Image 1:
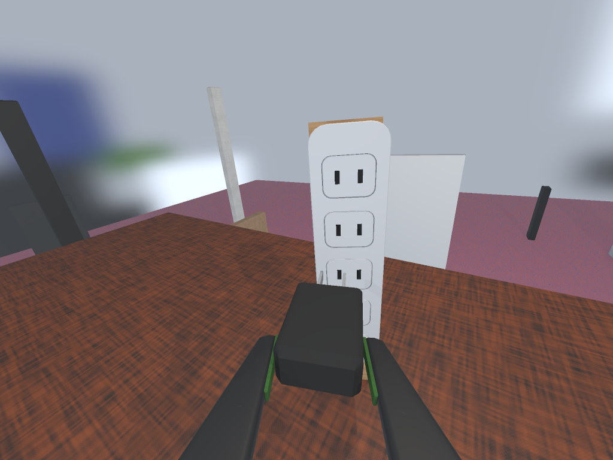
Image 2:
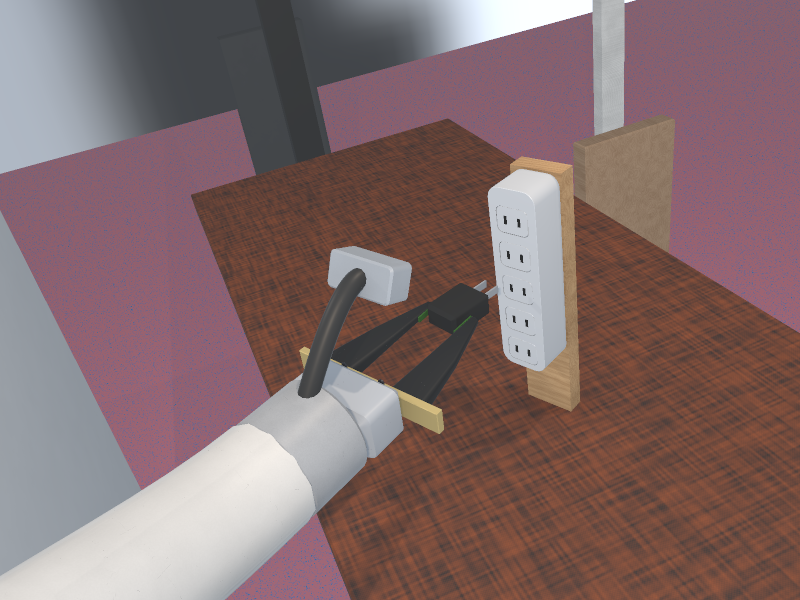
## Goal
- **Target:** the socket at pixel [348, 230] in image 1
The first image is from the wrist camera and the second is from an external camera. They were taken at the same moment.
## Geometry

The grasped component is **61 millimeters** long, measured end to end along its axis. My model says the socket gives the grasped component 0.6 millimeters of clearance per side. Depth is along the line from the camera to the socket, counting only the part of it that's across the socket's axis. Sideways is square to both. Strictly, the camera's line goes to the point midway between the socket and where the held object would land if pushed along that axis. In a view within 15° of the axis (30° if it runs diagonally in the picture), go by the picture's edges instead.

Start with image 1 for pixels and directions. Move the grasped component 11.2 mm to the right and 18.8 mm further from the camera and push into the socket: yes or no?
No. That move goes the wrong way. Swing the grasped component's back end 6° to the right, pivoting on its tip. Roll it 3° anticlockwise, as seen from its back end. Move the grasped component 11.2 mm to the right and 18.8 mm nearer to the camera. Then guide it straight in.

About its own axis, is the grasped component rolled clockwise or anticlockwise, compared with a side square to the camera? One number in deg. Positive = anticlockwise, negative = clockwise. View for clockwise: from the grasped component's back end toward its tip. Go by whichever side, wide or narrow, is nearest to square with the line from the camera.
7
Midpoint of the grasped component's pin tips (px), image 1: (333,276)
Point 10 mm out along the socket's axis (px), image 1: (350,236)
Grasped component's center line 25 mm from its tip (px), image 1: (327,306)
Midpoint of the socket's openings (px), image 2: (514,256)
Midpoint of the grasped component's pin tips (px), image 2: (491,285)
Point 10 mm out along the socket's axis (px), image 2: (507,262)
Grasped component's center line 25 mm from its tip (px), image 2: (471,300)
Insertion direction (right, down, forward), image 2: [0.66, -0.50, 0.57]
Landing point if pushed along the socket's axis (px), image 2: (506,274)
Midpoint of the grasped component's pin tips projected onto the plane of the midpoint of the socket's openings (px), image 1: (332,258)

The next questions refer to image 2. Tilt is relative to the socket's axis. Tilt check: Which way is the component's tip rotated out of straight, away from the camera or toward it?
The tip is rotated 4° toward the camera.
